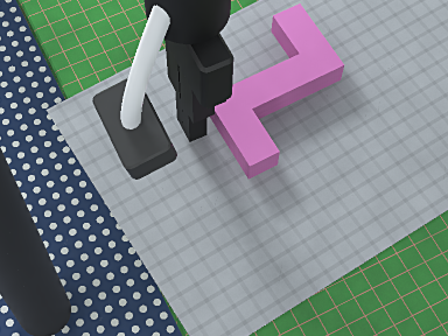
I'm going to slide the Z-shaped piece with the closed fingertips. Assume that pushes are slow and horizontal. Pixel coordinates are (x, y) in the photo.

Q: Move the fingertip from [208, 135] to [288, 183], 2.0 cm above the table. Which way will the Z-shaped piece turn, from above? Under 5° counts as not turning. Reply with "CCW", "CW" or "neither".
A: CCW
